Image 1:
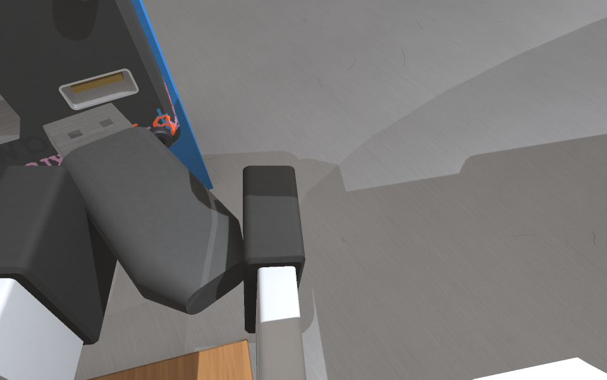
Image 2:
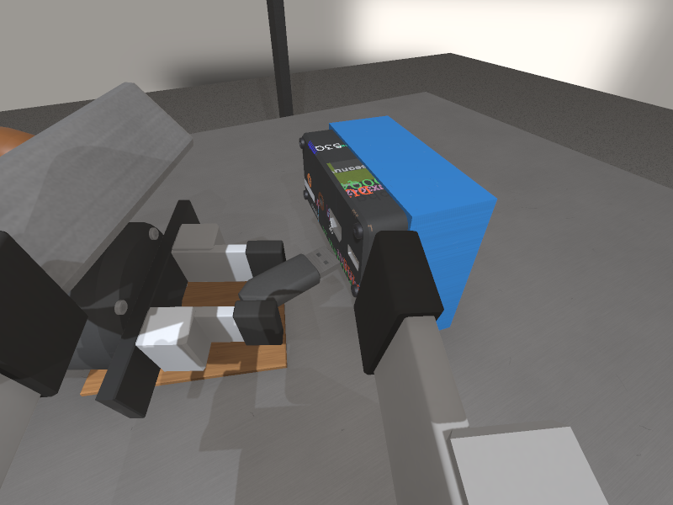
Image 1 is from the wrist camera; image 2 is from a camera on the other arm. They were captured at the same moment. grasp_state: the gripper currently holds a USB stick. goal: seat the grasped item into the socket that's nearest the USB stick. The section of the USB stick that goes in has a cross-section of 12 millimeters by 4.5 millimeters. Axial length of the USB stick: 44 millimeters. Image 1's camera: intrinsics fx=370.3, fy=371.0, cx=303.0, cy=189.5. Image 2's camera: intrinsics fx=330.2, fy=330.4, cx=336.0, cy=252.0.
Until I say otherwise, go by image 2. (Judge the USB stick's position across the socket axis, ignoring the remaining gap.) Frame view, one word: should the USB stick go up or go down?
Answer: down
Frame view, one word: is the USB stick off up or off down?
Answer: up
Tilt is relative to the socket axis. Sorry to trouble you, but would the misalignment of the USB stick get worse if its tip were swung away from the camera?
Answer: Yes
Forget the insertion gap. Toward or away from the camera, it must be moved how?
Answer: Toward the camera
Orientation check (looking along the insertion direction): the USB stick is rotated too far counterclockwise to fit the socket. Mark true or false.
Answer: False
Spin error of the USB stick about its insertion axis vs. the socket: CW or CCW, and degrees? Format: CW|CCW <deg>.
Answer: CW 10
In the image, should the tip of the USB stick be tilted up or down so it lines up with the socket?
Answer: down
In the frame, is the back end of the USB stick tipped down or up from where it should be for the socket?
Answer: down
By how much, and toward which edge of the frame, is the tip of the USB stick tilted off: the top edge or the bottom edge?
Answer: 14° toward the top edge
